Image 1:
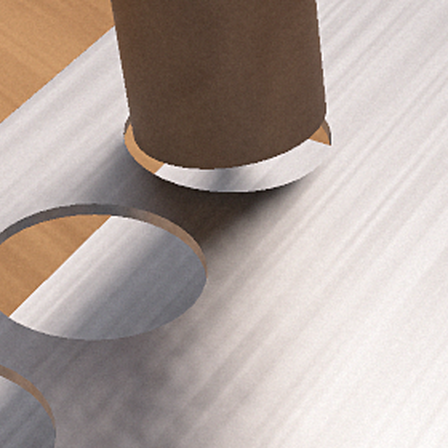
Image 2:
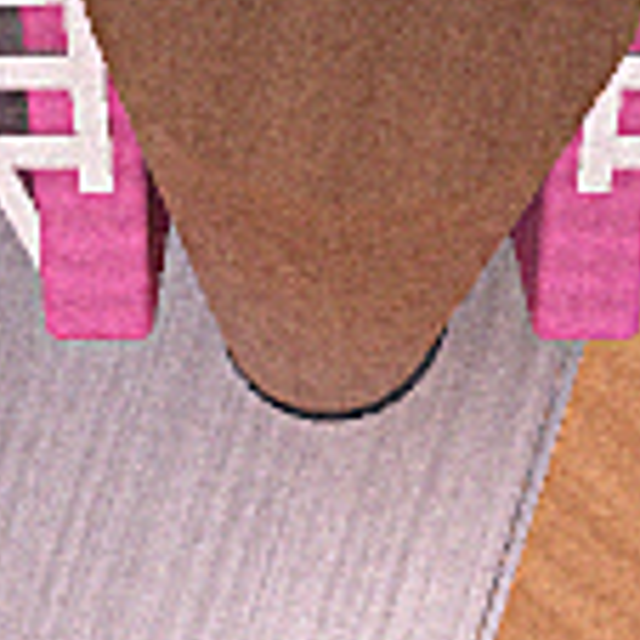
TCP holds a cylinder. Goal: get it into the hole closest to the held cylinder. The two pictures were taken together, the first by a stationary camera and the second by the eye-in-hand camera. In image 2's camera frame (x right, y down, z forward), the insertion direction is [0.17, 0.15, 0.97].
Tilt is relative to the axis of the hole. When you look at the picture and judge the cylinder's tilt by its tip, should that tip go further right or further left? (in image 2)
The tip should go further right.

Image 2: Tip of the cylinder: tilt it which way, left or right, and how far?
9.8° to the right

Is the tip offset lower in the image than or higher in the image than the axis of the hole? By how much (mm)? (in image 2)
0 mm

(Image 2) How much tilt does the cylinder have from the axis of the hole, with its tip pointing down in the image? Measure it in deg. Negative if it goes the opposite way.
-1.4
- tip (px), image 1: (228, 118)
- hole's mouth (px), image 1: (227, 133)
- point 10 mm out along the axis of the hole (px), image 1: (231, 61)
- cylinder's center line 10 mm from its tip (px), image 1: (218, 44)
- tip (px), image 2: (327, 301)
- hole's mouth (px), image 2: (331, 304)
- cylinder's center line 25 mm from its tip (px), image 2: (331, 264)
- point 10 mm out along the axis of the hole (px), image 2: (316, 289)
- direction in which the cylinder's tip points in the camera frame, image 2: [0.00, 0.12, 0.99]
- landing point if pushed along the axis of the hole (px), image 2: (330, 304)
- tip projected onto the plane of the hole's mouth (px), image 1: (227, 133)
